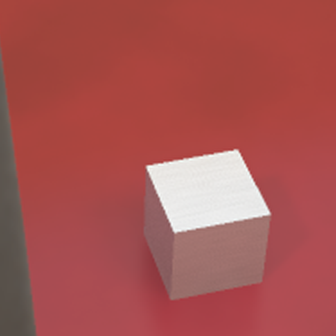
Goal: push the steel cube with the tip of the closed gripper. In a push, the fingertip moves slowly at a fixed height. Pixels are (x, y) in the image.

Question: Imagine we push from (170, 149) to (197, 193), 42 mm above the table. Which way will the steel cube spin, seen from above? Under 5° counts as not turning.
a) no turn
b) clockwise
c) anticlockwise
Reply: a

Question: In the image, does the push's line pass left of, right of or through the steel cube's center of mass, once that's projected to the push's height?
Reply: Through it

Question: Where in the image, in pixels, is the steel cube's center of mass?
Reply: (204, 224)

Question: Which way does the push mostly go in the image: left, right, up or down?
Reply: down
